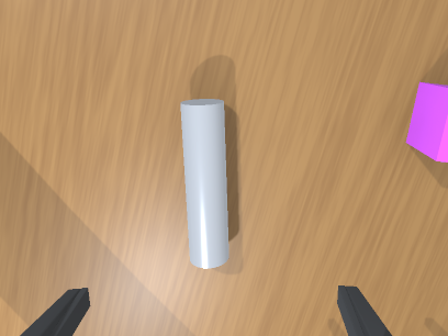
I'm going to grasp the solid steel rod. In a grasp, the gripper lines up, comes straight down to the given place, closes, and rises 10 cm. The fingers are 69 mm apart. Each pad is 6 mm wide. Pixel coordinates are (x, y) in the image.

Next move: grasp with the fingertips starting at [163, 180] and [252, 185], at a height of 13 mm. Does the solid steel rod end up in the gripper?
Yes.
